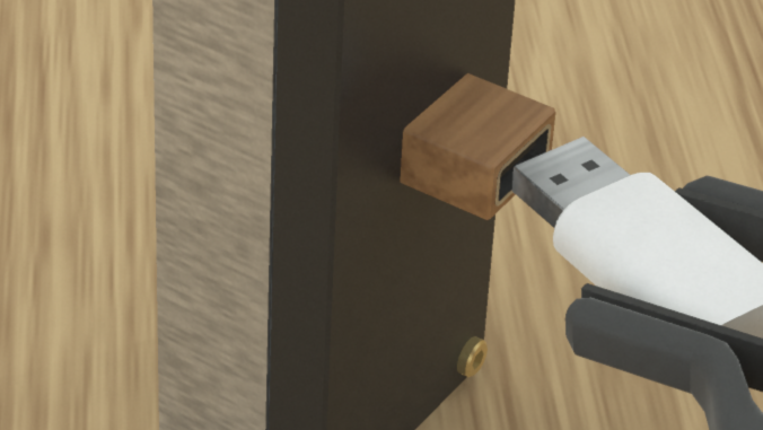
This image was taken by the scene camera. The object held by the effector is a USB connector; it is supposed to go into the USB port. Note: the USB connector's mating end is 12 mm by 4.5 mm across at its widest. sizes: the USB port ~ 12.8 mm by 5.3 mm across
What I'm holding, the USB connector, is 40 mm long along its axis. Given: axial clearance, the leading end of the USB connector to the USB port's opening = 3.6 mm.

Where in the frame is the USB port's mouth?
(523, 164)

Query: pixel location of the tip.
(547, 163)

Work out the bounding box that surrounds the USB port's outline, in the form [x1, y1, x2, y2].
[497, 126, 548, 202]

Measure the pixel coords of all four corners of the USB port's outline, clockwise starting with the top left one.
(500, 171), (548, 126), (545, 157), (497, 202)

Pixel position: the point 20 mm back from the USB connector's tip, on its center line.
(642, 243)

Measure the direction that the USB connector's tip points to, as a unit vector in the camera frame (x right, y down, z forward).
[-0.52, -0.52, 0.67]

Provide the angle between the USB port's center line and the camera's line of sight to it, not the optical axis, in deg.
68°

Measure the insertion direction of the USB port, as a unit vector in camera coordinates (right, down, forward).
[-0.80, -0.36, 0.47]

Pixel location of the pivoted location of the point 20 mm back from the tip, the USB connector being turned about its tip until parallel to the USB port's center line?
(679, 218)

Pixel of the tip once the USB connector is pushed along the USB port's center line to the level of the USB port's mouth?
(524, 153)

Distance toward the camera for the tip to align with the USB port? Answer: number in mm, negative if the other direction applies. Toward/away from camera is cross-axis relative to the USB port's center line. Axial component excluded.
-1

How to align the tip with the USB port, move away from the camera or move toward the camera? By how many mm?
away, 1 mm

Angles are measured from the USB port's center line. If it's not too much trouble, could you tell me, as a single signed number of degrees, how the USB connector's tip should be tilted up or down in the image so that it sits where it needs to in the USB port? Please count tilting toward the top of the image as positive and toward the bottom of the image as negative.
-14°

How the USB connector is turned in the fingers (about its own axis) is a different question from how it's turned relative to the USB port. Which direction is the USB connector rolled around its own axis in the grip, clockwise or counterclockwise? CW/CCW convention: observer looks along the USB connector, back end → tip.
counterclockwise

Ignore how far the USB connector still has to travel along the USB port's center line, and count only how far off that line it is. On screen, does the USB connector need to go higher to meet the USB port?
No

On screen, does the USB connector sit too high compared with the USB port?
Yes

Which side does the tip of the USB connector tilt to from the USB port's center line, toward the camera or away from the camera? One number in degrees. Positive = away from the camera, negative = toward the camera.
17
